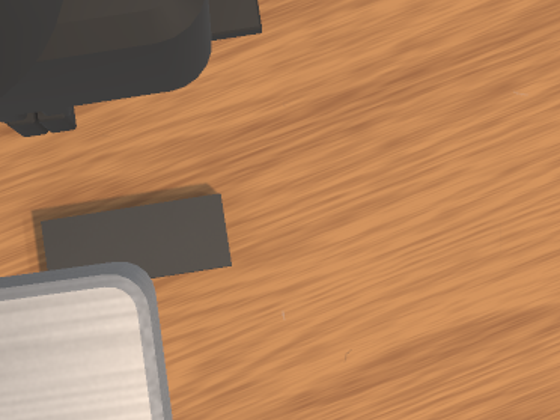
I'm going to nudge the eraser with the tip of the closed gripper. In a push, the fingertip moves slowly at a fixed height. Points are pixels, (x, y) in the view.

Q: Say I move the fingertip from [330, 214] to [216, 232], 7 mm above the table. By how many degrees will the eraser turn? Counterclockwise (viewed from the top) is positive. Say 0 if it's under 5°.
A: 0
